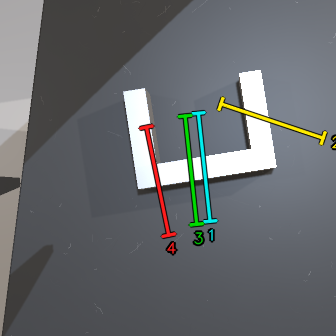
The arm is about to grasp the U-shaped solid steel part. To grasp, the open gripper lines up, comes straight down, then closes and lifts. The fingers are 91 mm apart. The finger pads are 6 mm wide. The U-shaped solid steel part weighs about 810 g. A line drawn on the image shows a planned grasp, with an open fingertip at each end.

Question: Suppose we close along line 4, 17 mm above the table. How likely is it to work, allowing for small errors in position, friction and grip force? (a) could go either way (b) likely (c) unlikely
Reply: c
